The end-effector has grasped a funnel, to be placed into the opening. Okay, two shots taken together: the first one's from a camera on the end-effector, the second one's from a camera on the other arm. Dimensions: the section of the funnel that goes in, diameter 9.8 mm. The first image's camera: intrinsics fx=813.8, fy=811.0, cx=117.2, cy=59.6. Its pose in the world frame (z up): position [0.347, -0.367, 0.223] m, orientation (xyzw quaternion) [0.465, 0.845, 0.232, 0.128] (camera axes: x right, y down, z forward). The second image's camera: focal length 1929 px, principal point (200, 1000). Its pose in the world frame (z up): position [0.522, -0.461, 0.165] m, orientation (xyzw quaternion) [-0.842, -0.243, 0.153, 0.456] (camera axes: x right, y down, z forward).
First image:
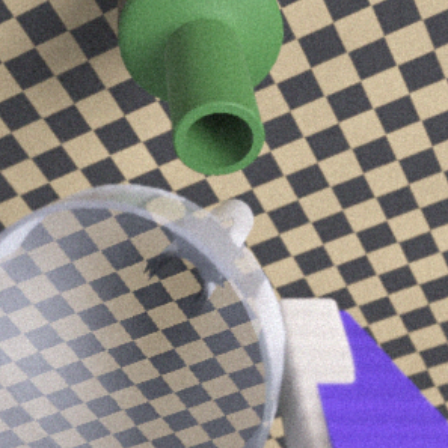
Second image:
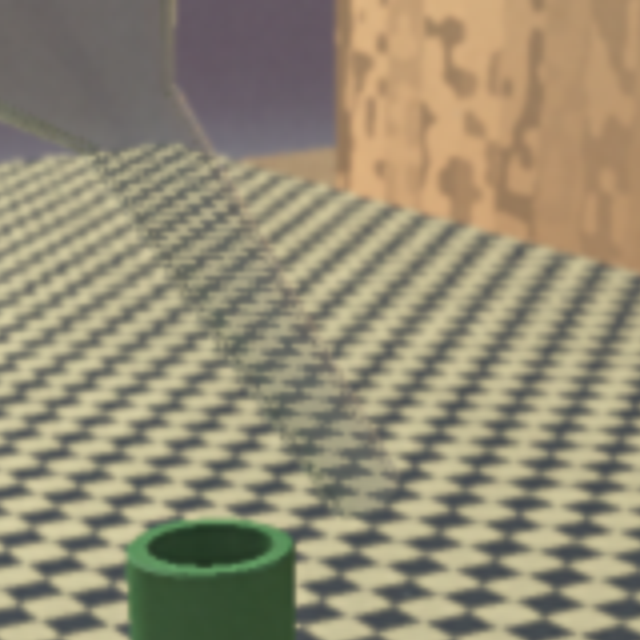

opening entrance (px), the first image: (218, 140)
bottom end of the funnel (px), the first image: (233, 218)
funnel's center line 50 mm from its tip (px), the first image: (168, 293)
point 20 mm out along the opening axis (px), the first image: (231, 211)
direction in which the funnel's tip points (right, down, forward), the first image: [0.31, -0.02, 0.95]
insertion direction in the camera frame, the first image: [0.00, -0.51, 0.86]
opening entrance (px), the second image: (210, 544)
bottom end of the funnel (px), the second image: (364, 490)
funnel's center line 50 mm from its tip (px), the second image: (102, 78)
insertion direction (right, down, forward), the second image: [0.04, 0.84, 0.54]
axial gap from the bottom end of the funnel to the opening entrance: 4.1 mm
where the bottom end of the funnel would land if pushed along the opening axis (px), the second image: (364, 529)
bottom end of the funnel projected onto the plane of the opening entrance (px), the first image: (230, 205)
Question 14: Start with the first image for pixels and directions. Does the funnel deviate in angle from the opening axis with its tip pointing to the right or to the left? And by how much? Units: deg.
right, 12°
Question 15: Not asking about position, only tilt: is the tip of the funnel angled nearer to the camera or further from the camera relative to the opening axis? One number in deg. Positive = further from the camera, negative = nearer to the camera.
+32
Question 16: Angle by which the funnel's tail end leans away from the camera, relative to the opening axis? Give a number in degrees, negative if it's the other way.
-32
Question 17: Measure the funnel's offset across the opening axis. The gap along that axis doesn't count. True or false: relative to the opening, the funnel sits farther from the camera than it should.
True
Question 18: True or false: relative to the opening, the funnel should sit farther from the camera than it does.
False
